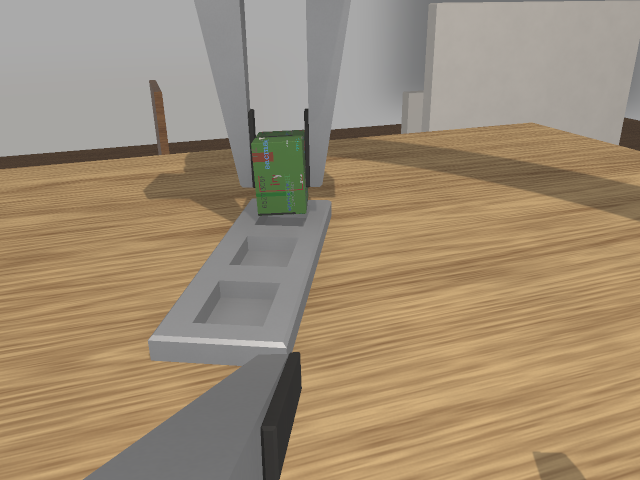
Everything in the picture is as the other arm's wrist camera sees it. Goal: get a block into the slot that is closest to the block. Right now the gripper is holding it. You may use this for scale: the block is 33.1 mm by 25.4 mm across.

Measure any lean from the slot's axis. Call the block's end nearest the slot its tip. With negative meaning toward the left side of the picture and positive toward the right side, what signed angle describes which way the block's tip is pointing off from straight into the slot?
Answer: +2°
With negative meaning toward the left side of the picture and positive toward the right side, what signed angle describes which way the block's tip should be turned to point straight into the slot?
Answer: -2°
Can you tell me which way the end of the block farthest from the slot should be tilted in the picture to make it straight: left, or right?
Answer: Right
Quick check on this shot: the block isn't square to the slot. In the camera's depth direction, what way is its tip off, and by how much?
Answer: Toward the camera, 2°
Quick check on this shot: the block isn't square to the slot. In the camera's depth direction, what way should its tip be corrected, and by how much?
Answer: Away from the camera, 2°
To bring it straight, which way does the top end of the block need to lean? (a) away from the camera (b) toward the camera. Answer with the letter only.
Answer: b
